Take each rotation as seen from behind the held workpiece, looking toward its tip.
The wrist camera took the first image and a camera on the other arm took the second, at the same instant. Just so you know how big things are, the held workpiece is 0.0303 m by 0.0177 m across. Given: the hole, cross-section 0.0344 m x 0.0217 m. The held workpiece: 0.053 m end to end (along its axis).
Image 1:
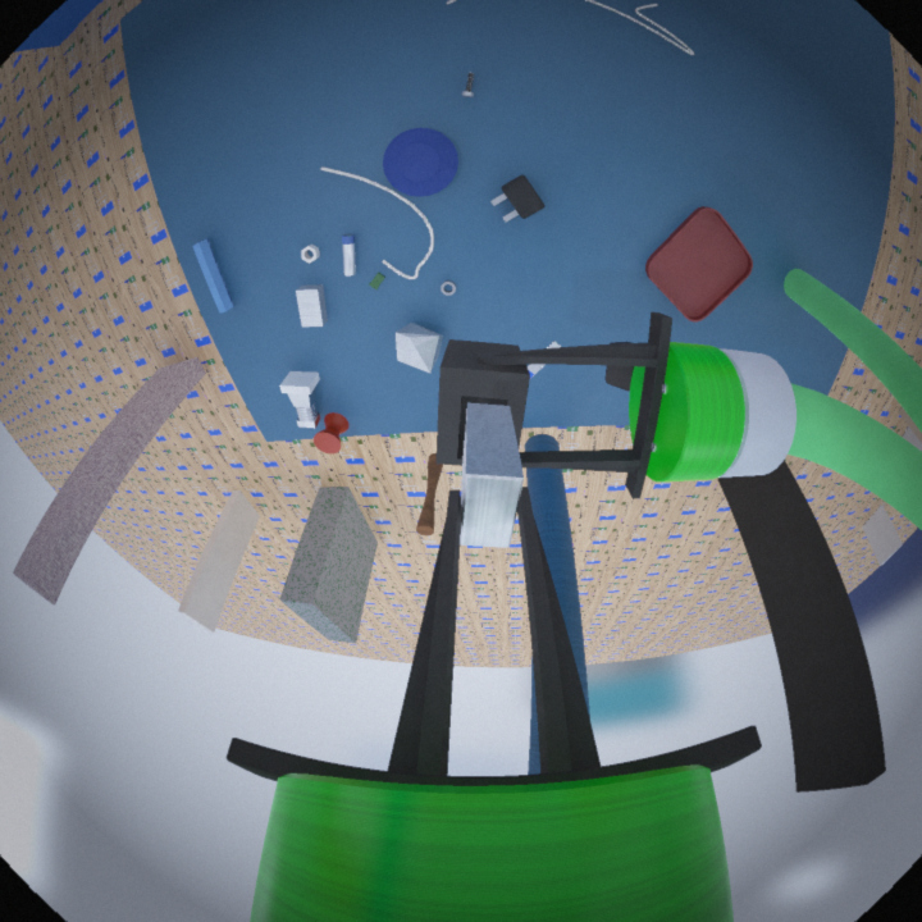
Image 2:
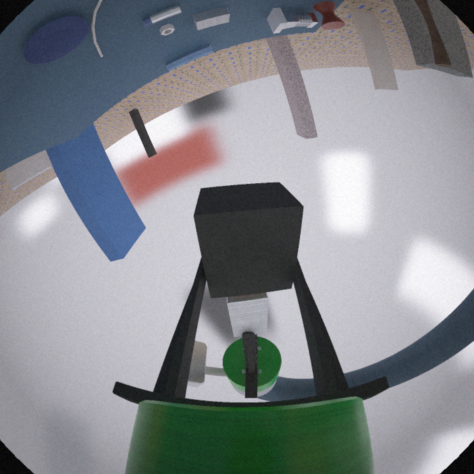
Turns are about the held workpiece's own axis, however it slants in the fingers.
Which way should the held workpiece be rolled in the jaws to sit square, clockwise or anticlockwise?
anticlockwise
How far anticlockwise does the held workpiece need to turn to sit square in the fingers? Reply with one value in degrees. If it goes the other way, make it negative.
8
